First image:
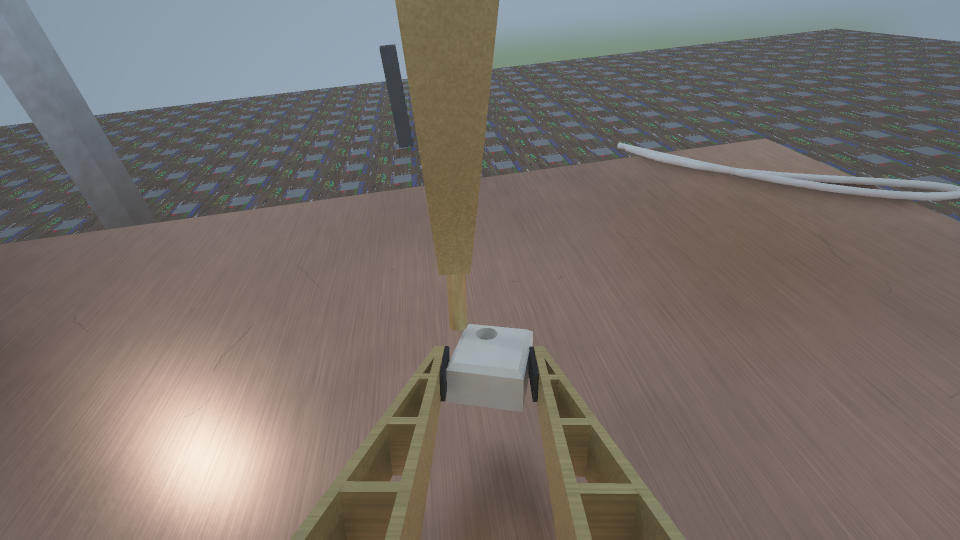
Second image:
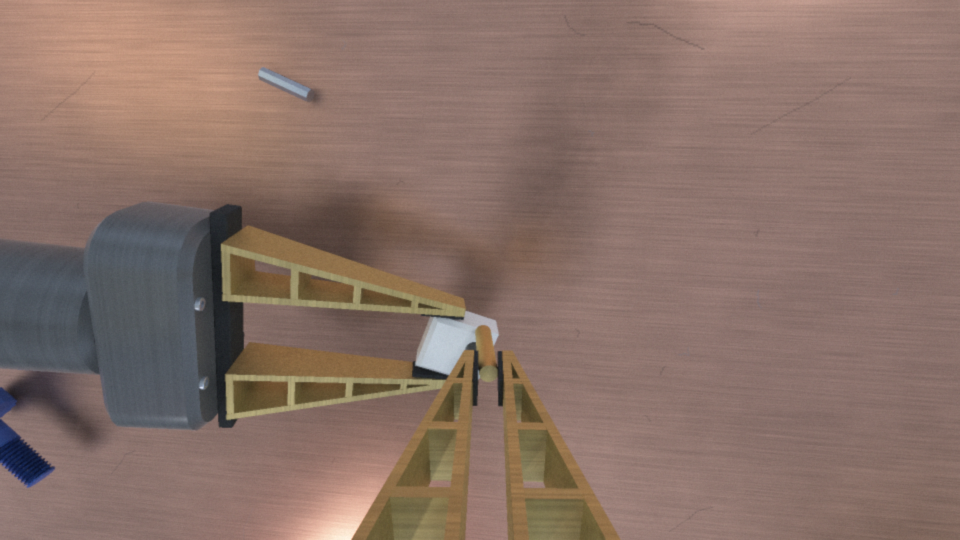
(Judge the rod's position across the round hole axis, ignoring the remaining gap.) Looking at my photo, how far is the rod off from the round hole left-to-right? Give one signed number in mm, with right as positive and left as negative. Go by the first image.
-11 mm

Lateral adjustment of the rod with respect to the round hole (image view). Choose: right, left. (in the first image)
Right

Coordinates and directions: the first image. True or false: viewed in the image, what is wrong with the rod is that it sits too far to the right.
False

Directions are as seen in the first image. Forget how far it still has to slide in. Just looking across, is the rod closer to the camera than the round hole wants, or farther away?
farther away

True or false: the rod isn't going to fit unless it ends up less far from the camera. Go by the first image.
True
